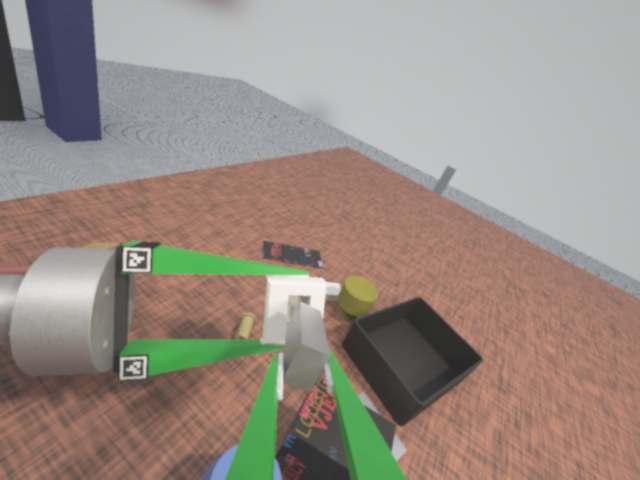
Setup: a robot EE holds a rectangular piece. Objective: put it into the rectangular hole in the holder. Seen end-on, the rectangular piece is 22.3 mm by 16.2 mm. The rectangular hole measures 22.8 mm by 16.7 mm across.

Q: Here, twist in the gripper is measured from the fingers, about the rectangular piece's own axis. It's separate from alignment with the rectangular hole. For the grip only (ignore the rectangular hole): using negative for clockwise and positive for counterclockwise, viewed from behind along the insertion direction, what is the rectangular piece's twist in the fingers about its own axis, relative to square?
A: -31°

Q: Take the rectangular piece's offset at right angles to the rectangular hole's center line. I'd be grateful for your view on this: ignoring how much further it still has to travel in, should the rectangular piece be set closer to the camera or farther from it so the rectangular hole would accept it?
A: closer

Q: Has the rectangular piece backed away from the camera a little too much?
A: Yes

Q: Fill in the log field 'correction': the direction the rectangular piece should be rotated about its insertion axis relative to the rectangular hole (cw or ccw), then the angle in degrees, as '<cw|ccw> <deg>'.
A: ccw 22

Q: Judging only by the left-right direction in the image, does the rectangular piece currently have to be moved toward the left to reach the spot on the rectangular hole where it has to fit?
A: Yes

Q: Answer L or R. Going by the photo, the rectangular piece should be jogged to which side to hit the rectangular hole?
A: L

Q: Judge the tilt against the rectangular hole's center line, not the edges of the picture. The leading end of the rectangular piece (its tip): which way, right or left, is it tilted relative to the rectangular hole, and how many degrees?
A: Right, 6°
